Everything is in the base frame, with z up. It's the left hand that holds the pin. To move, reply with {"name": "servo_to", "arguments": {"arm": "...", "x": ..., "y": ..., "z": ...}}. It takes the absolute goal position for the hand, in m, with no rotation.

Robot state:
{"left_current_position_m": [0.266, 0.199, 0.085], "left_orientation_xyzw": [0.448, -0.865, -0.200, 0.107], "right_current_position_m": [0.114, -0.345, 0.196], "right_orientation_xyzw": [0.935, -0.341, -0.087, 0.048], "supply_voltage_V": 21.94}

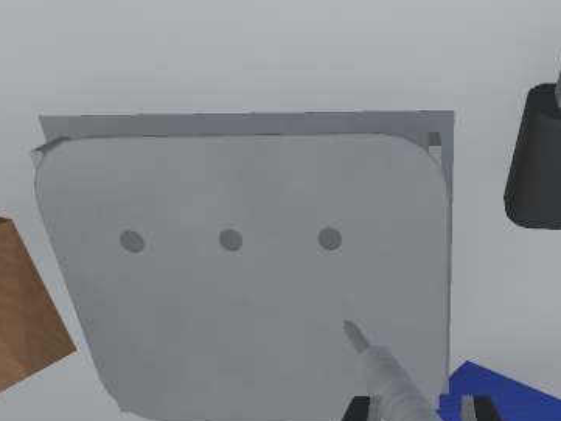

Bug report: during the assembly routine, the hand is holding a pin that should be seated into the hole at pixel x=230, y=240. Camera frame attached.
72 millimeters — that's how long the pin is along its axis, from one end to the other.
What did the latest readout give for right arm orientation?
[0.935, -0.341, -0.087, 0.048]
